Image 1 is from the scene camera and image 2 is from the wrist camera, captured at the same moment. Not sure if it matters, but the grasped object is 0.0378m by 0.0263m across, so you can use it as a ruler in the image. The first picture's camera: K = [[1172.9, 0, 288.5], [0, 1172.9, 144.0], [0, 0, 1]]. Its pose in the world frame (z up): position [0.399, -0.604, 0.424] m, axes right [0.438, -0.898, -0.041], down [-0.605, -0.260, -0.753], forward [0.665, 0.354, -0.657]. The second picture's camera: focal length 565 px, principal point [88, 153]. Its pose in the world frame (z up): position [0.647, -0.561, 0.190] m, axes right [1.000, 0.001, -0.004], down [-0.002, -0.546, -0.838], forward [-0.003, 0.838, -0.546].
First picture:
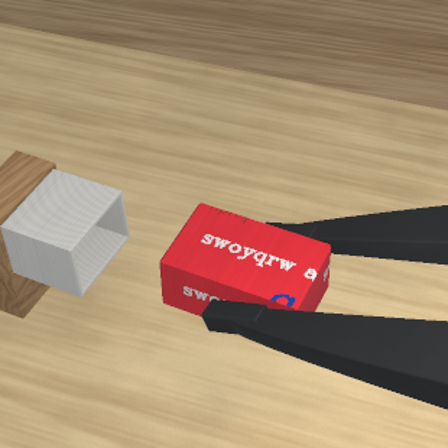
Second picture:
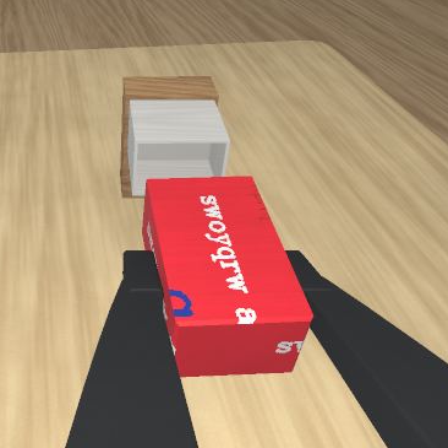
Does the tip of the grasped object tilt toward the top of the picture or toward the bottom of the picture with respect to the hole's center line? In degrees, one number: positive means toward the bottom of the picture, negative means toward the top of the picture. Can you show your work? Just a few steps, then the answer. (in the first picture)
Tip at [180, 251]
50 mm back along its center line: [287, 288]
If it were straight, that would be at [284, 287]
The difference has a component of 0.2 px toward the bottom of the picture
At about 2.42 px/mm, that's 0.2 / 2.42 = 0.1 mm
Its rear end leans asin(0.1 / 50) = 0° that way
So: 0

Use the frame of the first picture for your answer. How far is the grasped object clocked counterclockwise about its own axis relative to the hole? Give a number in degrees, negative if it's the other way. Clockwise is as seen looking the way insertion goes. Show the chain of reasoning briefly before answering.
Across its tip, its midline runs from [160, 280] to [199, 224]
Matched to the hole, that would run from [160, 281] to [199, 224]
So it's rolled about 0°
So: 0

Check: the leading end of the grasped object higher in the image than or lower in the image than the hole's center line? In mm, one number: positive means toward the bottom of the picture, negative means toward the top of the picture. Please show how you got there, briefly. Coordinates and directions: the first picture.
Tip at [180, 251], hole at [101, 243]
Gap along the axis ≈ 43.8 mm
Pushed straight in, it lands at [94, 222]
Its miss has a component of 17.5 px toward the top of the picture
Scale that way ≈ 2.25 px/mm
Offset = 17.5 / 2.25 = 7.8 mm
So: -7.8

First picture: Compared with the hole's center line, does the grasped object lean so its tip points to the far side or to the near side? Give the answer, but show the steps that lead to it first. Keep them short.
If it were straight, the grasped object would be seen about 66° from end-on
It's seen about 71° from end-on
Its rear end leans 71 - 66 = 5° to the far side, so its tip points to the near side
So: Near side

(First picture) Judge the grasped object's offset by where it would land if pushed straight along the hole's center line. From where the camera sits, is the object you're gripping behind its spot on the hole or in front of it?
In front

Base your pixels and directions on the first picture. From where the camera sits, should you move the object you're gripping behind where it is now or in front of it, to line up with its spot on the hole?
Behind
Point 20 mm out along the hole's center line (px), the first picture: [139, 256]
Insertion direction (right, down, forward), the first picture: [-0.90, -0.26, 0.35]
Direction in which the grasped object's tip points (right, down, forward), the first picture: [-0.92, -0.28, 0.28]
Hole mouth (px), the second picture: [179, 168]
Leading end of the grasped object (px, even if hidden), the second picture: [194, 203]
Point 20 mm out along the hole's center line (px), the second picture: [186, 196]
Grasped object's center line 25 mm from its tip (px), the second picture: [209, 253]
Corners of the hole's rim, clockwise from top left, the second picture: [137, 143], [226, 143], [219, 193], [135, 193]
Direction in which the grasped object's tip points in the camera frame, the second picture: [-0.05, -0.60, 0.80]
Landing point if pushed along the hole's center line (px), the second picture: [178, 140]

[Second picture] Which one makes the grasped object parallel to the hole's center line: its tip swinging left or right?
Right

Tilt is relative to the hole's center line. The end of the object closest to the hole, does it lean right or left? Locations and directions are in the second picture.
It leans left.
